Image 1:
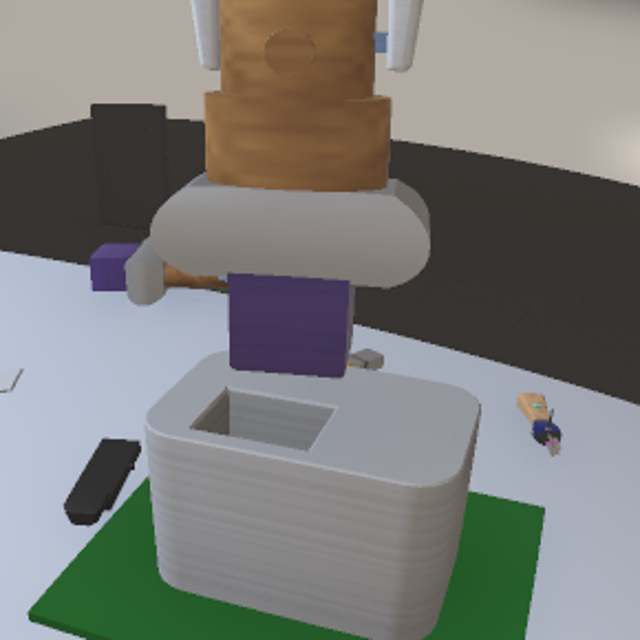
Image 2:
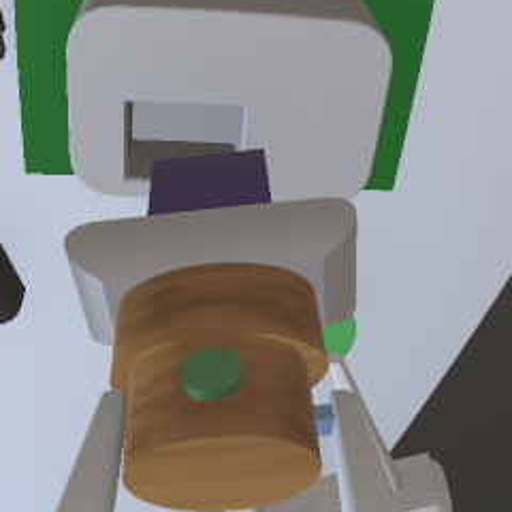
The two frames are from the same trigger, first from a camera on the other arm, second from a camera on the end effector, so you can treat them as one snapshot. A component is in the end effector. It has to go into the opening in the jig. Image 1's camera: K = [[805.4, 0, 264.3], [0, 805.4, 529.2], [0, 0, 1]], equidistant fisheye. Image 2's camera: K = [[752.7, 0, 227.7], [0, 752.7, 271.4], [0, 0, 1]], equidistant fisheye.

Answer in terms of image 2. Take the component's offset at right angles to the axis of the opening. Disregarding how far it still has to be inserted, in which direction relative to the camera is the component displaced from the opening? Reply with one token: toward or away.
away

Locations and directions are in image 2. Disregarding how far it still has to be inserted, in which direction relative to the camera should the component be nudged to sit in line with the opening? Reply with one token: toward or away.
toward

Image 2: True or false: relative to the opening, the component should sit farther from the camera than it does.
False

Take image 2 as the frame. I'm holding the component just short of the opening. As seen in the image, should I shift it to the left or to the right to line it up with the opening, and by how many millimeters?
To the left, 7.2 mm

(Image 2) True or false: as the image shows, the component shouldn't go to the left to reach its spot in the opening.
False

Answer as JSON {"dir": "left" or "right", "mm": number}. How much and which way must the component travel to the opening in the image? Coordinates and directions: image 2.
{"dir": "left", "mm": 7.2}

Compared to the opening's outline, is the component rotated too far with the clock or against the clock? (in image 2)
against

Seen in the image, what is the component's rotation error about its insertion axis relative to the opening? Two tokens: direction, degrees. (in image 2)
anticlockwise 10.4

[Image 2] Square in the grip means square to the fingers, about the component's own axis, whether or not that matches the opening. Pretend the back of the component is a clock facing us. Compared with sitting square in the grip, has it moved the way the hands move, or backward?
It has moved backward, 5.9°.

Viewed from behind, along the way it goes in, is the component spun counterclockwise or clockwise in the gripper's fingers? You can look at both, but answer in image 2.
counterclockwise

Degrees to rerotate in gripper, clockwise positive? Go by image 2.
+5.9°
